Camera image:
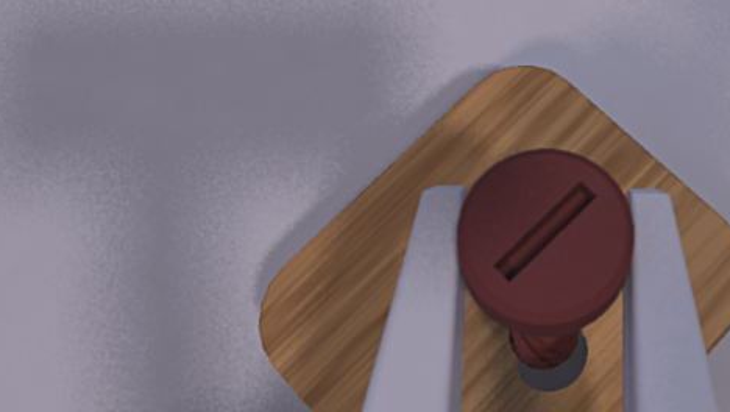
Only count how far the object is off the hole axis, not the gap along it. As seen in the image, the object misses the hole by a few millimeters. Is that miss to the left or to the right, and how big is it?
To the right, 0.8 mm
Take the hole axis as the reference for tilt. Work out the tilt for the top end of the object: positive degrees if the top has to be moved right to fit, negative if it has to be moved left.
-7°
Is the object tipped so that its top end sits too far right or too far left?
right
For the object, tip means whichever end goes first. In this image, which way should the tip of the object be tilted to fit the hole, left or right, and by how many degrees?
Right, 7 degrees
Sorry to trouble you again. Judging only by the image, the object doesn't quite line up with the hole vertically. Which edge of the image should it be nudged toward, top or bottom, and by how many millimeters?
Top, 0.7 mm
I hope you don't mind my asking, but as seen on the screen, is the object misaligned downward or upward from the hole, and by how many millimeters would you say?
Downward, 0.7 mm
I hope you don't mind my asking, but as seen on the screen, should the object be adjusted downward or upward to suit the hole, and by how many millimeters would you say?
Upward, 0.7 mm
